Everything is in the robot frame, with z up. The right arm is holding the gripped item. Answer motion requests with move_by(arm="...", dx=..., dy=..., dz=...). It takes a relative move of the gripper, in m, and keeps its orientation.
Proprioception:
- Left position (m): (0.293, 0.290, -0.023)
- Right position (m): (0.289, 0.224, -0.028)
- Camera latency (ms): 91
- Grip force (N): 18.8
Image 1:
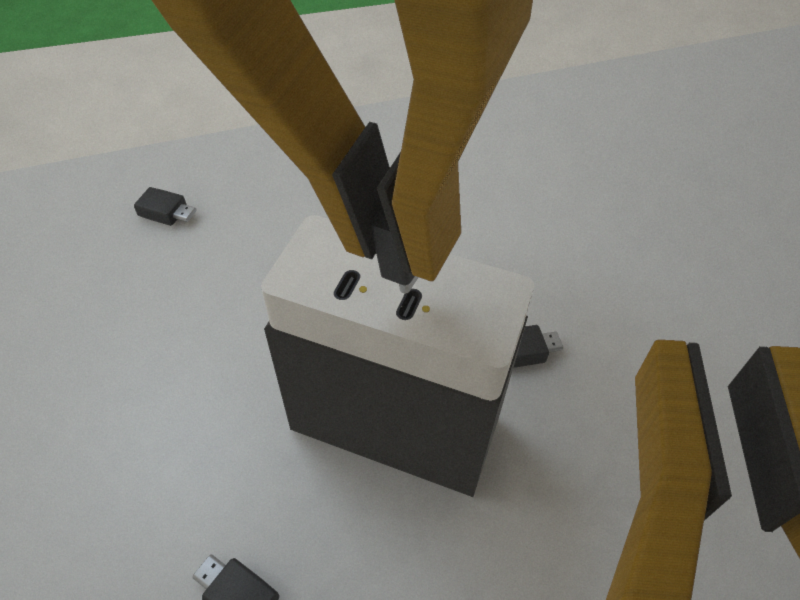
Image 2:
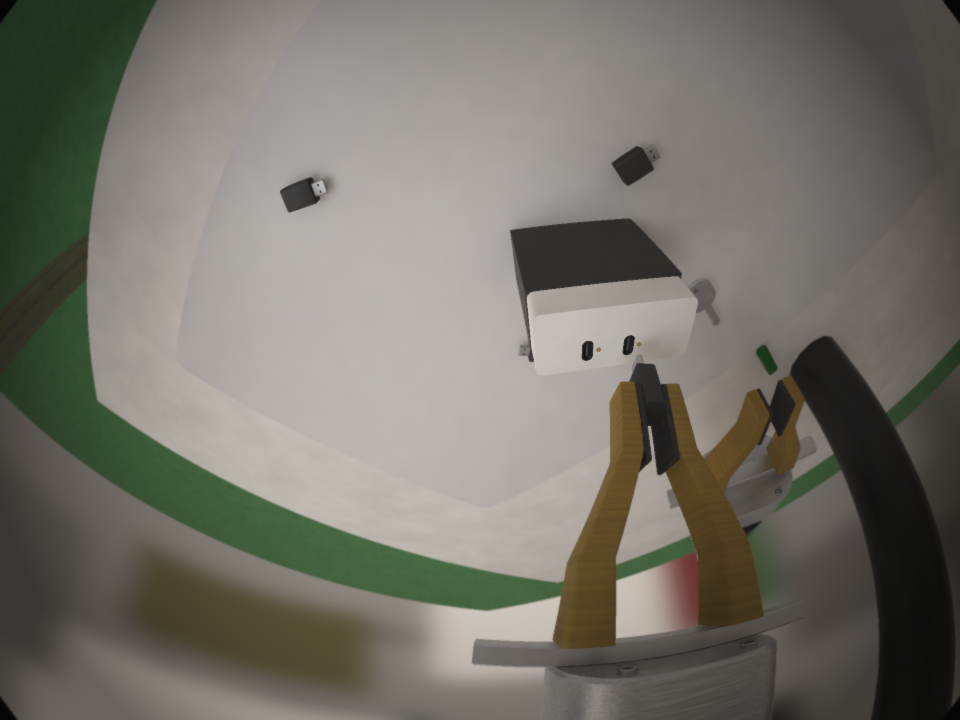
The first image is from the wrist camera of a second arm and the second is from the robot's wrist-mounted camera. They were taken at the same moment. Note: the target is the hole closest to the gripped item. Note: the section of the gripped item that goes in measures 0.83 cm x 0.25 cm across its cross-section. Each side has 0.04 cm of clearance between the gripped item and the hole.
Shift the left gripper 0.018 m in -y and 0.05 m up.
move_by(arm="left", dx=0.000, dy=-0.018, dz=0.050)
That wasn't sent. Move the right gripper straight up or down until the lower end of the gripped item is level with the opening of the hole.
move_by(arm="right", dx=0.000, dy=0.000, dz=-0.009)
